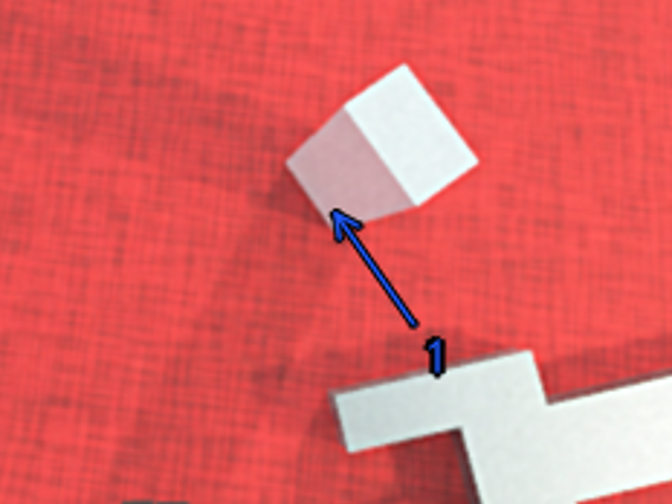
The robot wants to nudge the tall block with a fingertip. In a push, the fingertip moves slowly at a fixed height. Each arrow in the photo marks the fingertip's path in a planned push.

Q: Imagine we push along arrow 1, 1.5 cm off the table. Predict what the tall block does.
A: It slides, and turns clockwise by about 25° (seen from above).

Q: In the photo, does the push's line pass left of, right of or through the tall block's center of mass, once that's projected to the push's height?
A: Left of it

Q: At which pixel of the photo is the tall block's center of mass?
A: (363, 162)

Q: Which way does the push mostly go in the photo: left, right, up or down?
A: up

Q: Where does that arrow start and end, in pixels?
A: From (413, 324) to (335, 213)
